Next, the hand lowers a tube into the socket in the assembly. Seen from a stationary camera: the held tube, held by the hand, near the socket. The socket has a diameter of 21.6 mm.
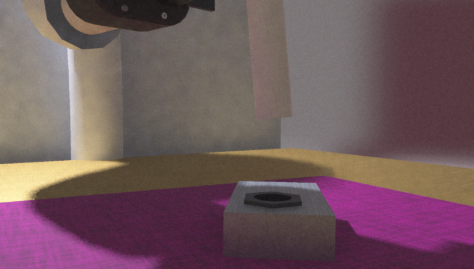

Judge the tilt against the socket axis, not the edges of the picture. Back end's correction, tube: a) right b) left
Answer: a
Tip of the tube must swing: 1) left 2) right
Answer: 1
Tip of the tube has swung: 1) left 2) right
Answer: 2
